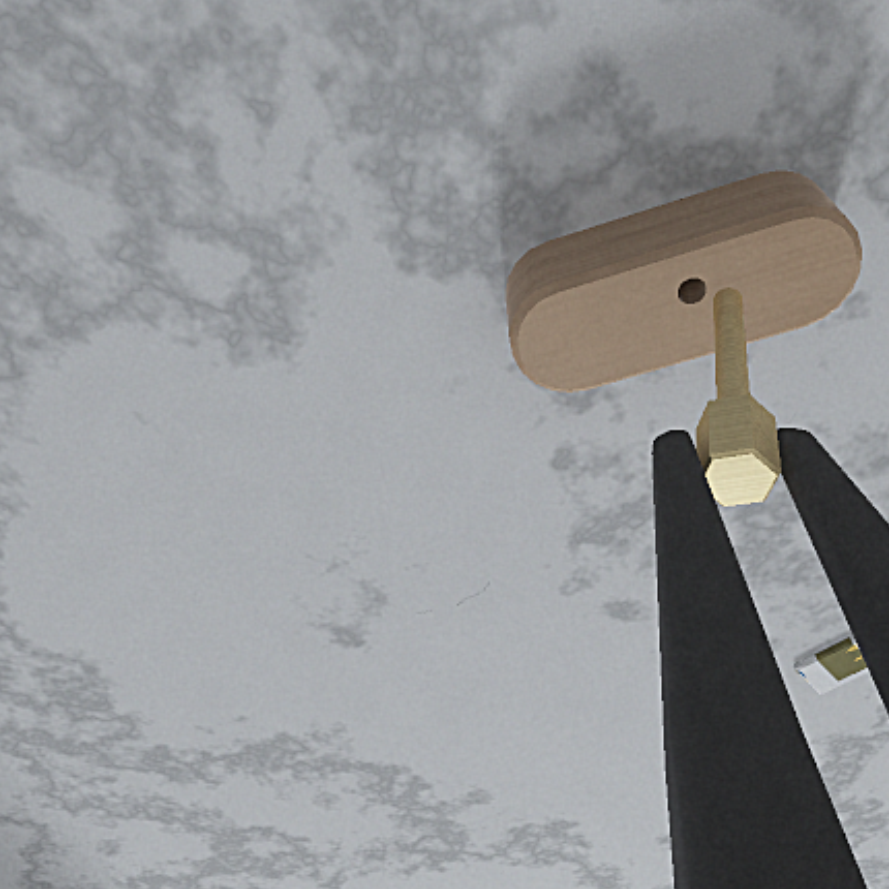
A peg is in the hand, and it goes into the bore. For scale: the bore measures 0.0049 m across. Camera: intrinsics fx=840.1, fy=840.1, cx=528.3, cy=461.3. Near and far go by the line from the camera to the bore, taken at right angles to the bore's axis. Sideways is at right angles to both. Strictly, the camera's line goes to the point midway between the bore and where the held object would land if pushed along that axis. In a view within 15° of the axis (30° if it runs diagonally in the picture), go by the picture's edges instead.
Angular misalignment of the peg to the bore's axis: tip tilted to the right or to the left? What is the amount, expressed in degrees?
12.2° right

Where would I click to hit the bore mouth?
(692,291)

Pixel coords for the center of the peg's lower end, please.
(727,300)

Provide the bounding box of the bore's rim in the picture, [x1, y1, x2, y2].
[677, 277, 706, 304]

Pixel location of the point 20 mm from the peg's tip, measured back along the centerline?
(731,373)

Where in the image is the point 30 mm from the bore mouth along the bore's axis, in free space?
(737,389)

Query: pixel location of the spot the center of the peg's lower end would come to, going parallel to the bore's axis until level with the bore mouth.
(717,280)

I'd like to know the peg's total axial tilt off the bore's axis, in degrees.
12.5
